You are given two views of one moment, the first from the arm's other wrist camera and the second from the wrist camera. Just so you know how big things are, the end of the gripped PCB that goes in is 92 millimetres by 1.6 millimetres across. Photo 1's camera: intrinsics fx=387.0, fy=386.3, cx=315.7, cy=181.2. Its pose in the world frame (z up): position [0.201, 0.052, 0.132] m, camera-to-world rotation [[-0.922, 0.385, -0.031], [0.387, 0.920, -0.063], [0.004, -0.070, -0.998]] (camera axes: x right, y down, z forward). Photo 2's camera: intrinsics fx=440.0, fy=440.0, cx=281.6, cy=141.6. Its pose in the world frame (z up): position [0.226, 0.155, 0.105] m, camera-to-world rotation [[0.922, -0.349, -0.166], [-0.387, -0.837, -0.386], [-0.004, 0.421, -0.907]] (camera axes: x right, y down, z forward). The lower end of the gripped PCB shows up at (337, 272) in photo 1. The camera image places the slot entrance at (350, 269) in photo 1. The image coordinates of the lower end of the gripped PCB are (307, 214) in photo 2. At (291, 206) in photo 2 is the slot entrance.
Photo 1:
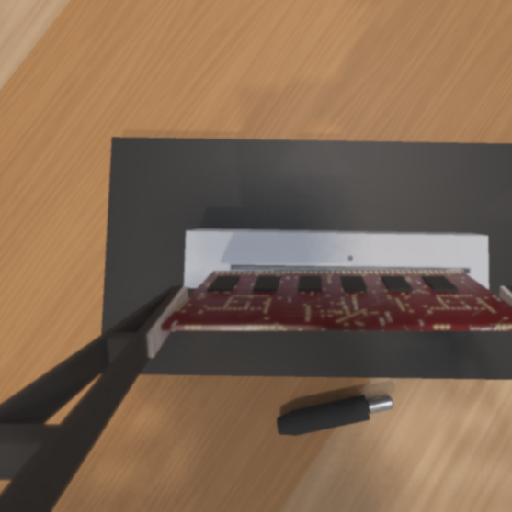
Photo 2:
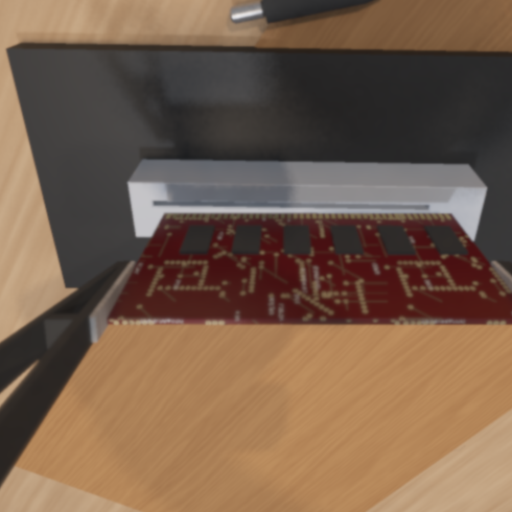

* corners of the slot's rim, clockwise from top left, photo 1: (235, 264), (465, 268), (465, 273), (235, 270)
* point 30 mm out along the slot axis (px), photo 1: (359, 284)
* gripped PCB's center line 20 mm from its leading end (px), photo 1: (341, 290)
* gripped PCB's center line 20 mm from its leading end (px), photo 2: (311, 249)
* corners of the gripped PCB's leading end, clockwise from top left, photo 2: (171, 212), (444, 212), (443, 217), (171, 216)
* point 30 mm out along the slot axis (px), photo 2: (292, 267)
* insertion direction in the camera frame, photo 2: [0.00, -0.42, 0.91]
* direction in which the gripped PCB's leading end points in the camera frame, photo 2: [0.00, -0.32, 0.95]
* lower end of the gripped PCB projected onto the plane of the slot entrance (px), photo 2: (306, 205)
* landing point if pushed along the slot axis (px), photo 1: (336, 270)

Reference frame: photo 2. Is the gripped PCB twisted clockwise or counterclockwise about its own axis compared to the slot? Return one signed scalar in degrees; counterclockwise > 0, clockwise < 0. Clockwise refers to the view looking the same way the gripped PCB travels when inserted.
1

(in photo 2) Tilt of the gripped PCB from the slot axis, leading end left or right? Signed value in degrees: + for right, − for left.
-1

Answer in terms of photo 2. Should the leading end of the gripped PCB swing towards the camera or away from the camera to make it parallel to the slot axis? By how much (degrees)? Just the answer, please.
6 deg towards

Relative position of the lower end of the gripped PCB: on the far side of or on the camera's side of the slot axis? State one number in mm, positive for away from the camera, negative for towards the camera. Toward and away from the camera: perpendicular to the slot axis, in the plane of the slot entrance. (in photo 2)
0

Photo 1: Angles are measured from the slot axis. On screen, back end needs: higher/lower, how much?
Higher, 6°

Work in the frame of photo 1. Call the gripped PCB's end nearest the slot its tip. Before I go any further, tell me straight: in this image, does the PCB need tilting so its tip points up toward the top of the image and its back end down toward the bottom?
No
